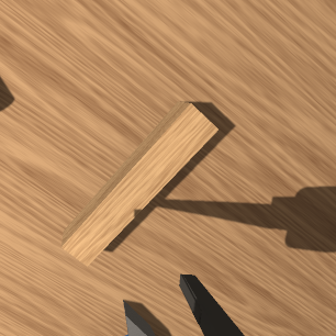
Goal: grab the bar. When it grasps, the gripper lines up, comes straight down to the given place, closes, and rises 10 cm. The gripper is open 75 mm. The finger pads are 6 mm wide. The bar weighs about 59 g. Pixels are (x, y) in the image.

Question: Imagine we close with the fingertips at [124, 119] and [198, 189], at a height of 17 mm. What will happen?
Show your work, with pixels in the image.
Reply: Way in: clear.
The fingers overlap it by 12 mm from their tips.
Width at the pads: 25 mm
Once gripped, the pads press on it head-on.
Weight: about 59 g
Center of mass: [130, 186], 31 mm horizontally from the middle of where it's gripped
The pads can hold that.
Answer: It's held firmly, and lifts cleanly.
